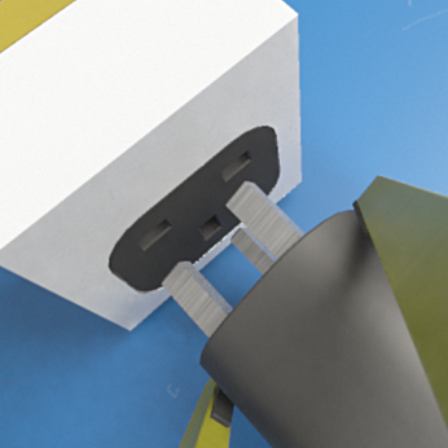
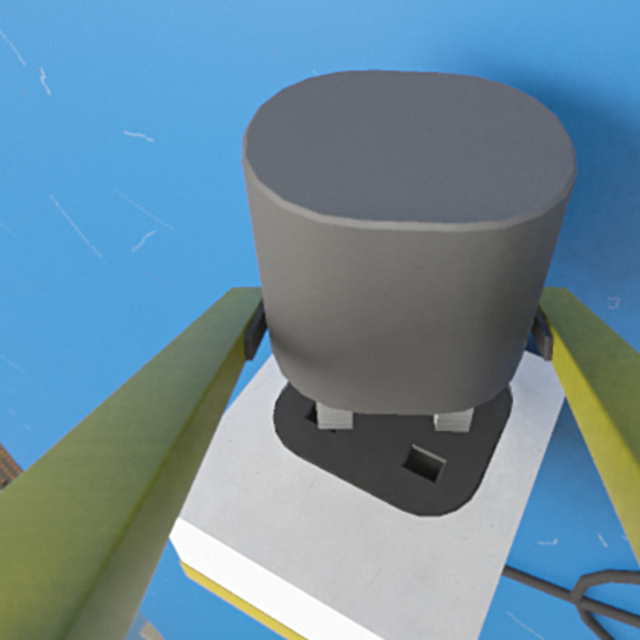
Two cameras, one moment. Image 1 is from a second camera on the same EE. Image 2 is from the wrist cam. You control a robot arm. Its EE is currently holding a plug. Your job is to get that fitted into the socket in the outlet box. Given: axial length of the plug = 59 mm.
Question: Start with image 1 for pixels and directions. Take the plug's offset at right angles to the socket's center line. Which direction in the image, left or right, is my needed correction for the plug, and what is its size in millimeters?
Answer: Left, 1 mm

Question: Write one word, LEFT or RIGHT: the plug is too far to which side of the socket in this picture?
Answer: RIGHT

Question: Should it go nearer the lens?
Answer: Yes

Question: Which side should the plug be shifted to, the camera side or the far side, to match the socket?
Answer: The camera side, 1 mm.

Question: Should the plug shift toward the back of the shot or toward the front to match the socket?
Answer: Toward the front

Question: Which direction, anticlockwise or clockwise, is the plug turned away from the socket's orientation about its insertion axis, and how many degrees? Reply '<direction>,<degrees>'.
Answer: anticlockwise,27
